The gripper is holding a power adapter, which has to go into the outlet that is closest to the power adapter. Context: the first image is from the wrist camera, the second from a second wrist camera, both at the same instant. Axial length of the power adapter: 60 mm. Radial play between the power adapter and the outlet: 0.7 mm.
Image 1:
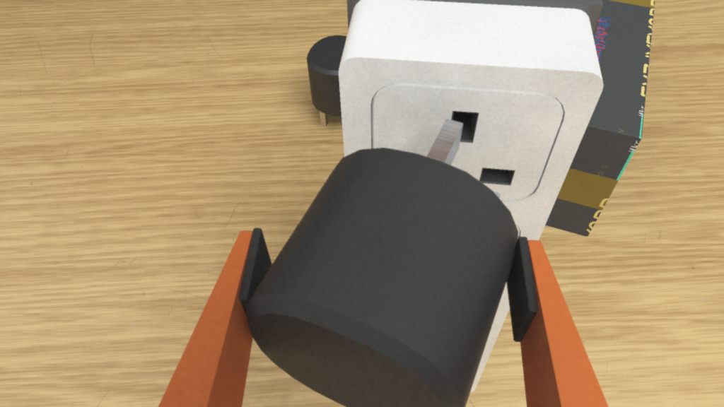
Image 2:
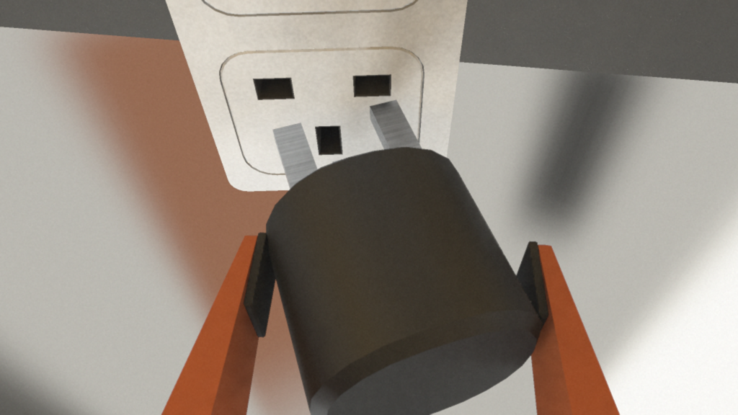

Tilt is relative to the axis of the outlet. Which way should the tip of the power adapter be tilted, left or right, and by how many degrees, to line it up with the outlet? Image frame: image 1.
Left, 17 degrees

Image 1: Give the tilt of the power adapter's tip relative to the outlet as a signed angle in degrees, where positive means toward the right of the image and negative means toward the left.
+17°

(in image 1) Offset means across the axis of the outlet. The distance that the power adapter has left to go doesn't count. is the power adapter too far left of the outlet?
yes

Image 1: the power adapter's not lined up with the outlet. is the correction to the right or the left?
to the right

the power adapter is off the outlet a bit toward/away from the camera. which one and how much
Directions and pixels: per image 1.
toward, 4.2 mm

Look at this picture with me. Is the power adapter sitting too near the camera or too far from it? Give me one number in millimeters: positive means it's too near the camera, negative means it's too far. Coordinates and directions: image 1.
+4.2 mm

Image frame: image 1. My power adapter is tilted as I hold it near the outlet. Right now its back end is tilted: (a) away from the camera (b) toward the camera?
b

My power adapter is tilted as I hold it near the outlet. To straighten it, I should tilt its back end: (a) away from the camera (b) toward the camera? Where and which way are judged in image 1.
a
